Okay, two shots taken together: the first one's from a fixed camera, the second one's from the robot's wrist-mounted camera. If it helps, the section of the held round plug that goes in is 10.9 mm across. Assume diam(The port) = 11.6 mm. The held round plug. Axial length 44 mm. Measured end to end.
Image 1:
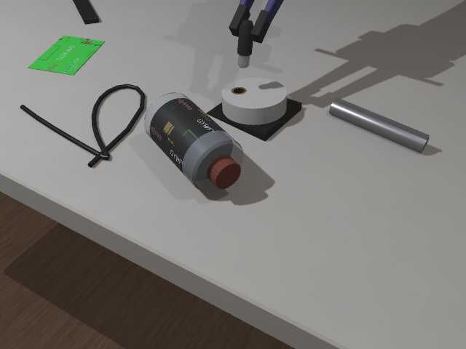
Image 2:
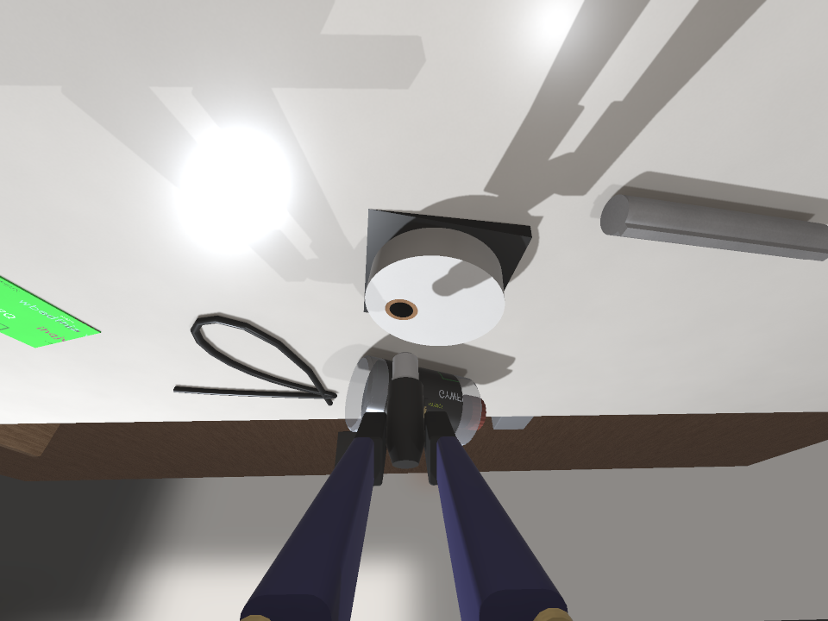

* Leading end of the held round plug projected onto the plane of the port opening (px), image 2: [411, 308]

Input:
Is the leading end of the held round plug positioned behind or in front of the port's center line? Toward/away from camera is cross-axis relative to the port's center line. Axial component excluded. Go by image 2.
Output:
In front
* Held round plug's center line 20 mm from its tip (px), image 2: [405, 399]
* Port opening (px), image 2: [401, 310]

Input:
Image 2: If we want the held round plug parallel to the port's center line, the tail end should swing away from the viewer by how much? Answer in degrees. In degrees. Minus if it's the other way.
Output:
3

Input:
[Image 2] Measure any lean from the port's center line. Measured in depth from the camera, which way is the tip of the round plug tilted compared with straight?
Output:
Away from the camera
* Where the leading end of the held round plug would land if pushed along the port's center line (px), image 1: [243, 91]
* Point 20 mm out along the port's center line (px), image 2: [396, 344]
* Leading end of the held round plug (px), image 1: [243, 66]

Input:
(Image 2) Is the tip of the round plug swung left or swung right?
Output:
It's swung left.

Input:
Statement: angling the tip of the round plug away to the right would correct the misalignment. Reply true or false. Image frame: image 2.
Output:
true
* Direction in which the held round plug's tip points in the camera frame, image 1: [-0.08, 0.78, 0.63]
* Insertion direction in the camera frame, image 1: [0.04, 0.79, 0.62]
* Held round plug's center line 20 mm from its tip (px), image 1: [245, 46]

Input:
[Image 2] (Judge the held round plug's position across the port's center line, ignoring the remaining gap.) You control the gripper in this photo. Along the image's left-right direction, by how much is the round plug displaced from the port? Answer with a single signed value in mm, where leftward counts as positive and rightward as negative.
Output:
-4.6 mm
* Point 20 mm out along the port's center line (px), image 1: [238, 72]
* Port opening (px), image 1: [238, 90]
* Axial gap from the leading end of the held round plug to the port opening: 26.7 mm
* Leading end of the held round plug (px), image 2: [405, 356]

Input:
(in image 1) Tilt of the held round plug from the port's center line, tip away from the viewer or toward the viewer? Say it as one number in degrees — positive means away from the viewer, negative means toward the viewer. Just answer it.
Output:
1
